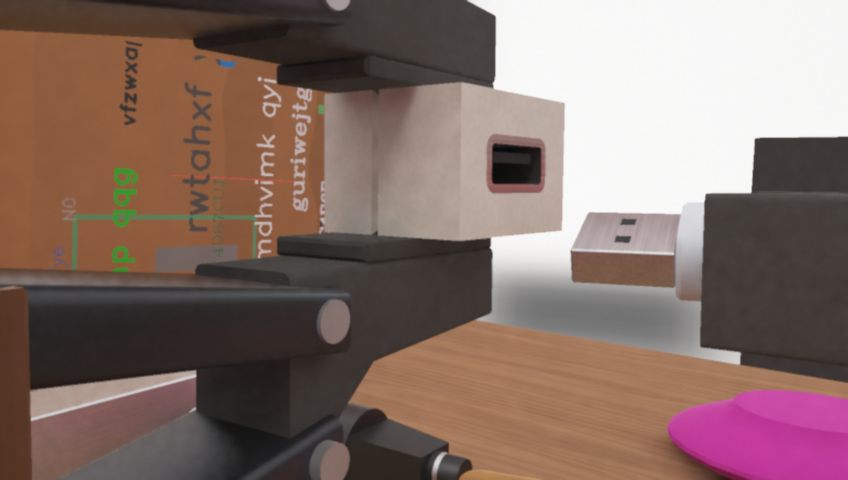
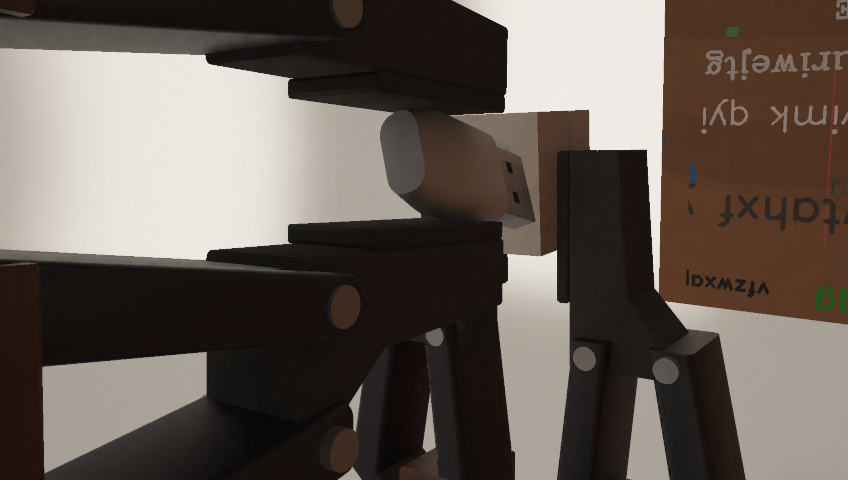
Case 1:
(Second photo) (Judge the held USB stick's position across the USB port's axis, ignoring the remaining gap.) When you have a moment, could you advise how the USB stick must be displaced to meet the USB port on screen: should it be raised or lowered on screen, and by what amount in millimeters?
Raised, 2.3 mm
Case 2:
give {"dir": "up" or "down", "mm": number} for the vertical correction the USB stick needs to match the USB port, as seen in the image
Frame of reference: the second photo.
{"dir": "up", "mm": 2.3}
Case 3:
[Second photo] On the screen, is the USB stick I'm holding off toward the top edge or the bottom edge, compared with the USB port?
bottom
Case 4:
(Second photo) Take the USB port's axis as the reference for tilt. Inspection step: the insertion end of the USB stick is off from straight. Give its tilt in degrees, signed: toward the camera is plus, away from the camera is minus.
-3°
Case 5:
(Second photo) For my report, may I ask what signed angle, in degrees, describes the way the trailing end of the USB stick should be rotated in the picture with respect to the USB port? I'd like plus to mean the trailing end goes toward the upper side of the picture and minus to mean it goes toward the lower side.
-15°
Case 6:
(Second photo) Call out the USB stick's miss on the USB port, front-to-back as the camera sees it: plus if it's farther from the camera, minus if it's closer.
-9.9 mm
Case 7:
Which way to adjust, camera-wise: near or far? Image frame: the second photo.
Far.
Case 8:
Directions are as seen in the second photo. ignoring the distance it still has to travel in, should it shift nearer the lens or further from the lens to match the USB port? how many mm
further from the lens, 9.9 mm
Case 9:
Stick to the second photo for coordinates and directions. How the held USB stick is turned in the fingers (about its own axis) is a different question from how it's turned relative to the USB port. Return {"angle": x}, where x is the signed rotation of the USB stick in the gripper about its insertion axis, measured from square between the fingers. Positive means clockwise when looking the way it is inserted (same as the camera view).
{"angle": -21}
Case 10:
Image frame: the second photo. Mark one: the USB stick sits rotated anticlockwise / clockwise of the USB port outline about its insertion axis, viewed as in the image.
anticlockwise
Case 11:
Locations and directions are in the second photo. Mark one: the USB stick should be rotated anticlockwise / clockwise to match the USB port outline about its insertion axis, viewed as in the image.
clockwise
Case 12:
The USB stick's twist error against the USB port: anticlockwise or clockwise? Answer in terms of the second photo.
The twist error is anticlockwise.
